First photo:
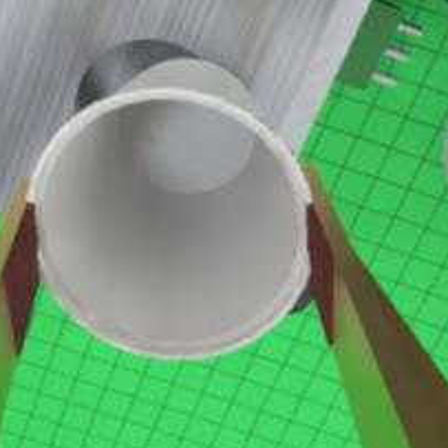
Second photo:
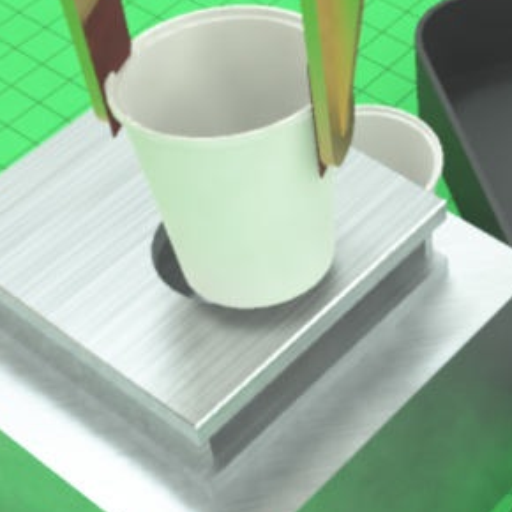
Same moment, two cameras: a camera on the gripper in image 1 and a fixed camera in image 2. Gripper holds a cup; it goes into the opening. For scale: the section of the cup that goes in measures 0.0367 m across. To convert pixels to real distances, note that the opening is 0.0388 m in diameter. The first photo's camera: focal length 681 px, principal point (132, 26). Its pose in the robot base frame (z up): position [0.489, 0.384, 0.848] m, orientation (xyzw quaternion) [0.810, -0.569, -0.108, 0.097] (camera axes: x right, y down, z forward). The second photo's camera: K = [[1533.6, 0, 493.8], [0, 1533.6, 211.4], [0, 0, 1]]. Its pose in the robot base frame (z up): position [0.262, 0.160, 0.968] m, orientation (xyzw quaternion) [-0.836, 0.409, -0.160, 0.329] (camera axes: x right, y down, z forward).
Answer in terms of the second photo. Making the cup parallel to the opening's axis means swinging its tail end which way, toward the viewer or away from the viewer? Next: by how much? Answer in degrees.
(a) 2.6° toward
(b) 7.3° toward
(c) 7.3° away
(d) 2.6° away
b
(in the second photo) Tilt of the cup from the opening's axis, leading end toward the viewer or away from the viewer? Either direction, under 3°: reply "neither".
toward
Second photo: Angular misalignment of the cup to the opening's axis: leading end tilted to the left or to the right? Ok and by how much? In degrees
right, 0.6°
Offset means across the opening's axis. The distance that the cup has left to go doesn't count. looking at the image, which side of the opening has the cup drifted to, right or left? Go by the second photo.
right
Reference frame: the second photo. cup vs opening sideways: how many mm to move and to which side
6 mm, left
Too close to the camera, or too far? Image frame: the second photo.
Too close.
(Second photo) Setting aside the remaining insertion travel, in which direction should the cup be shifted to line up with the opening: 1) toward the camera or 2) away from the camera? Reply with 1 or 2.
2
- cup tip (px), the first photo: (186, 128)
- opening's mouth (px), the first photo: (148, 110)
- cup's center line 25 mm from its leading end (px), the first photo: (179, 164)
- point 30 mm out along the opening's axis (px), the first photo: (142, 165)
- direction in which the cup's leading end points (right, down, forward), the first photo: [0.14, -0.18, 0.97]
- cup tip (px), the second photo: (258, 255)
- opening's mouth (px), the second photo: (229, 242)
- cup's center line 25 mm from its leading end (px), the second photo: (243, 175)
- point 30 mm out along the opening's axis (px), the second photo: (213, 156)
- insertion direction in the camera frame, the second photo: [0.00, 0.68, 0.73]
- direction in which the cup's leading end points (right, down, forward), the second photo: [0.04, 0.76, 0.64]
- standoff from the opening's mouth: 2 mm
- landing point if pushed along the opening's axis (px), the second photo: (260, 262)
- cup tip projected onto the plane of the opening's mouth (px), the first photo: (186, 124)
